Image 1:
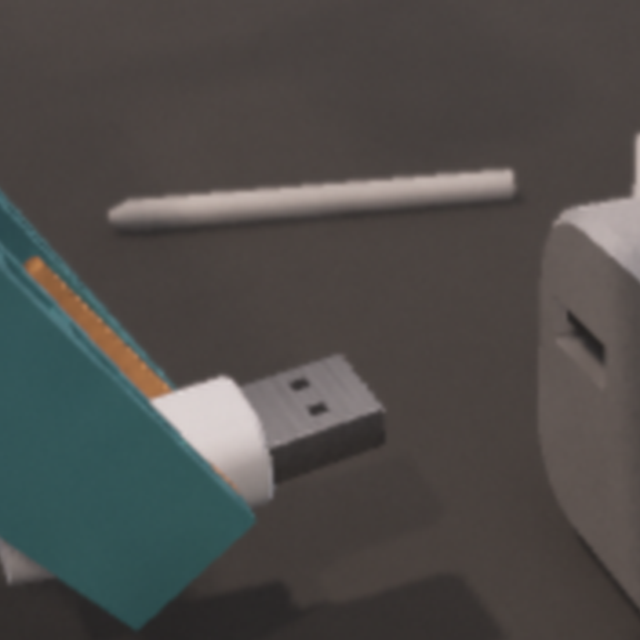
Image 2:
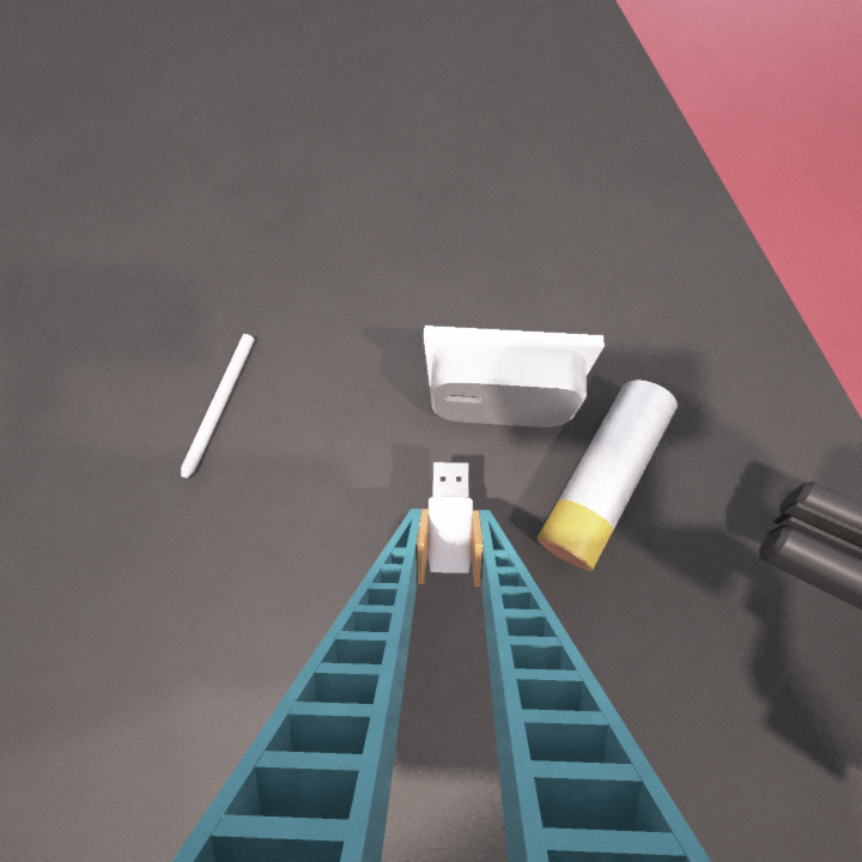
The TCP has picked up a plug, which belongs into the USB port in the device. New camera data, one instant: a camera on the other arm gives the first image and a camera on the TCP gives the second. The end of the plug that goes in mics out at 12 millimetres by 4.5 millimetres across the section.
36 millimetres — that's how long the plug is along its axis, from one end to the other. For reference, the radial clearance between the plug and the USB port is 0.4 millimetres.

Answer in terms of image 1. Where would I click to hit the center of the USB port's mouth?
[578, 342]
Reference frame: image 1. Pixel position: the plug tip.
[363, 397]
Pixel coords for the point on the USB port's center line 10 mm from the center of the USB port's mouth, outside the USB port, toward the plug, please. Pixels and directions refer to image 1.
[493, 361]
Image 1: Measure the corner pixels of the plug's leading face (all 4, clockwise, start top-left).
[340, 352], [384, 406], [388, 444], [344, 389]
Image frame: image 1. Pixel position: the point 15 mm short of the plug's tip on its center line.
[219, 447]
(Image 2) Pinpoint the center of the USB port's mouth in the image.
[462, 398]
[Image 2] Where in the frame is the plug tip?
[451, 463]
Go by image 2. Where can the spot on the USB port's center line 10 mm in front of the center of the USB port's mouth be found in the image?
[460, 425]
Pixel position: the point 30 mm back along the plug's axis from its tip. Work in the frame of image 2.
[449, 553]
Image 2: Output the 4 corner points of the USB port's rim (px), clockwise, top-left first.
[444, 394], [481, 397], [480, 403], [444, 400]
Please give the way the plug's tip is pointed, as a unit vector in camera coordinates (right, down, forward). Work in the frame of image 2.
[0.02, -0.98, 0.22]
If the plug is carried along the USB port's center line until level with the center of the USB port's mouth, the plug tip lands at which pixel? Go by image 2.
[456, 401]
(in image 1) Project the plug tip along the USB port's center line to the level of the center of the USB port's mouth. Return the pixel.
[569, 352]
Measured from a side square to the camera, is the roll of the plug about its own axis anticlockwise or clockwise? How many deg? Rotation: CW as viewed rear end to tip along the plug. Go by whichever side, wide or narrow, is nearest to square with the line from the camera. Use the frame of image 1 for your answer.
Clockwise, 33.8°
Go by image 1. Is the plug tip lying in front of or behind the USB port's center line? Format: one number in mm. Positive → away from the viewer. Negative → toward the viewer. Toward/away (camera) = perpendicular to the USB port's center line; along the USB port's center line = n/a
+3
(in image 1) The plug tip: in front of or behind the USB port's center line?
Behind
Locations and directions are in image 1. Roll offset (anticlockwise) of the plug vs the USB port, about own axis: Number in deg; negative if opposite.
-0.9
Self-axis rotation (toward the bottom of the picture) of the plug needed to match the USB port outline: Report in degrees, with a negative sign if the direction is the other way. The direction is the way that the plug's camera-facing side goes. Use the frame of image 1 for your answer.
-0.9
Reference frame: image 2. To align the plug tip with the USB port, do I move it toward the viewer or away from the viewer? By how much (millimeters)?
Toward, 2 mm
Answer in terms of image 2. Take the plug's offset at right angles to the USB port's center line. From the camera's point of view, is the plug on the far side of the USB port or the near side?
The far side
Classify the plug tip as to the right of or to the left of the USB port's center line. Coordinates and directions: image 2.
Left
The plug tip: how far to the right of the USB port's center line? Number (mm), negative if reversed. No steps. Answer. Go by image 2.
-2
